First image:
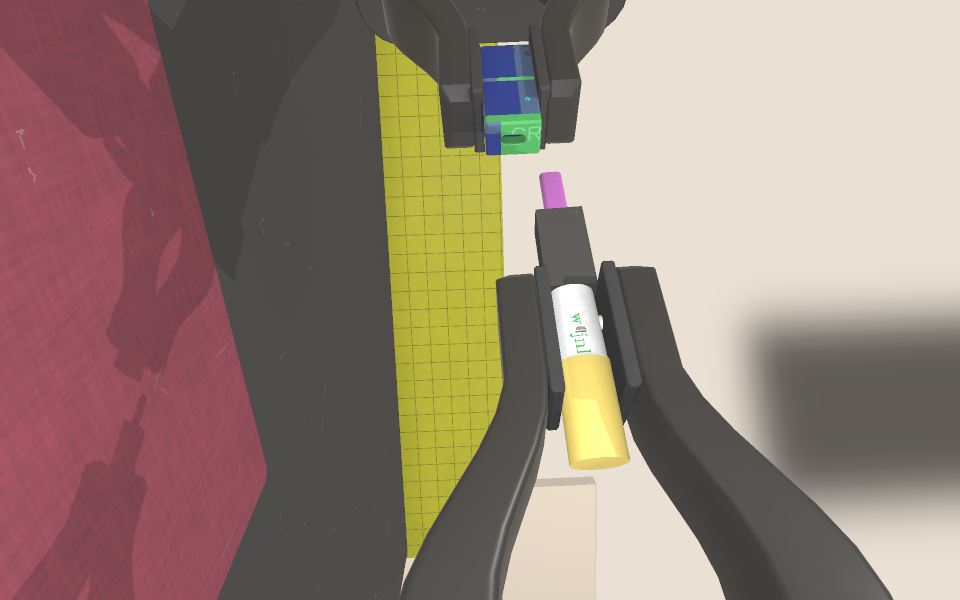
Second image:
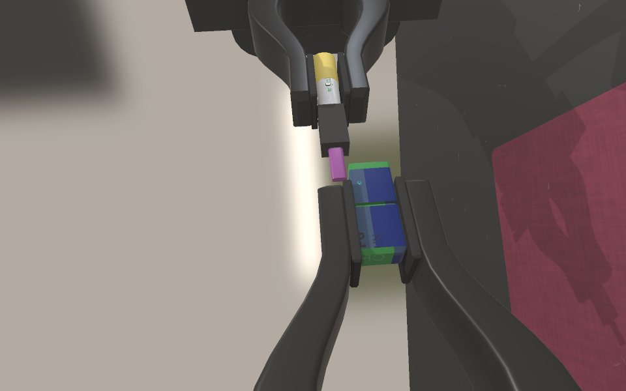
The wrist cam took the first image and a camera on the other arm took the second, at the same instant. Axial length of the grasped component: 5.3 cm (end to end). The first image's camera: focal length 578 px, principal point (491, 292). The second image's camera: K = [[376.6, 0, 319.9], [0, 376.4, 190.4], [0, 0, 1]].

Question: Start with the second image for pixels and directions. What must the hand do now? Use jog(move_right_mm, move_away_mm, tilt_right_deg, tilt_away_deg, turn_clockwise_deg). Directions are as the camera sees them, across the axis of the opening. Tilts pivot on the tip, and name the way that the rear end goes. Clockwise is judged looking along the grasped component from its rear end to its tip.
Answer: jog(7.4, -5.6, 1, -1, 1)
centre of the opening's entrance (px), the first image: (513, 139)
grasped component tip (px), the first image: (549, 175)
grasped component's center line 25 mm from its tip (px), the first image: (569, 287)
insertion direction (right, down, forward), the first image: [-0.05, -0.82, 0.57]
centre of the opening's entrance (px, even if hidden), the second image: (367, 170)
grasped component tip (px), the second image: (339, 179)
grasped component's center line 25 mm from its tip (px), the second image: (330, 115)
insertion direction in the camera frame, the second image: [0.06, 0.82, -0.57]
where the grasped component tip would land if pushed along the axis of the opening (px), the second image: (340, 187)
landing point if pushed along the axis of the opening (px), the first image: (548, 165)
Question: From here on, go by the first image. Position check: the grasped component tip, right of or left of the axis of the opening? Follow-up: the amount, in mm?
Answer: 6 mm right
